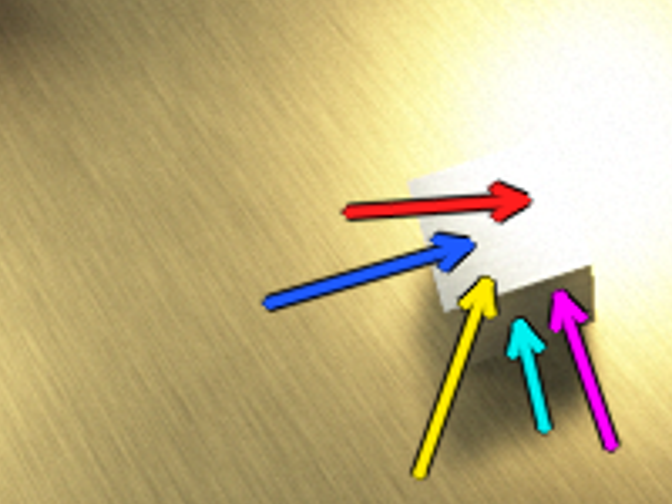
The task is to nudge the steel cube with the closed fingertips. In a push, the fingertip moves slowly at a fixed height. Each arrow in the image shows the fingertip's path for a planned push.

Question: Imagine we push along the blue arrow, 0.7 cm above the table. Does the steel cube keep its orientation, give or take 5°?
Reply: No
